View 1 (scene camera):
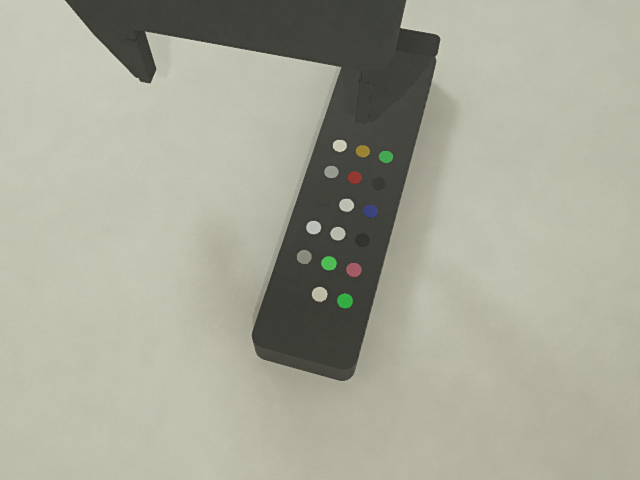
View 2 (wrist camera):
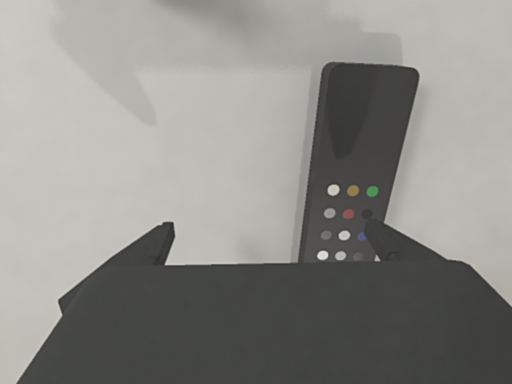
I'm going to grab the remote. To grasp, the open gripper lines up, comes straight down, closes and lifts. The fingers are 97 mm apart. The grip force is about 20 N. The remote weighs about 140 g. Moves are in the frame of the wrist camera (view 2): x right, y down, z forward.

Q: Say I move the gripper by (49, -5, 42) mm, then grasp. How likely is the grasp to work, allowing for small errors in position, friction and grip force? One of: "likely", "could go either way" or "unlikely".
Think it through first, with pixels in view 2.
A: Open fingertips: (267, 213) and (417, 211)
Their height above the table: 15 mm
Way in: clear.
The fingers overlap it by 4 mm from their tips.
Width at the pads: 48 mm
Once gripped, the pads press on it head-on.
Weight: about 140 g
Center of mass: (343, 212), 3 mm horizontally from the middle of where it's gripped
The pads can hold that.
Answer: likely

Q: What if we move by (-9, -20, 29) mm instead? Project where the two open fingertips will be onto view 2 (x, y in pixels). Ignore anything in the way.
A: (171, 189) and (332, 187)

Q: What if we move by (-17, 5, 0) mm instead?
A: (141, 239) and (331, 235)
